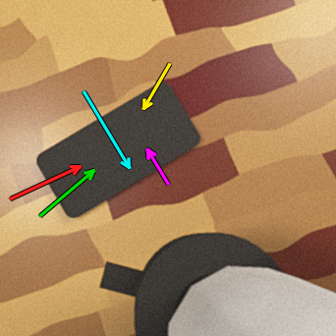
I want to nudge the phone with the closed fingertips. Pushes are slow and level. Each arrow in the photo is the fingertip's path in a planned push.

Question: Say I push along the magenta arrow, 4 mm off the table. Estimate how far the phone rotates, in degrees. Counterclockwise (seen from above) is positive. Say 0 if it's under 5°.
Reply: 21

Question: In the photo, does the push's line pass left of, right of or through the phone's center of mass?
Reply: Right of it

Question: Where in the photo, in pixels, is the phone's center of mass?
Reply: (118, 149)

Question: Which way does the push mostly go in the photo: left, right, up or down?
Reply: up

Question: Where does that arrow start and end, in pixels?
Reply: From (168, 183) to (147, 149)
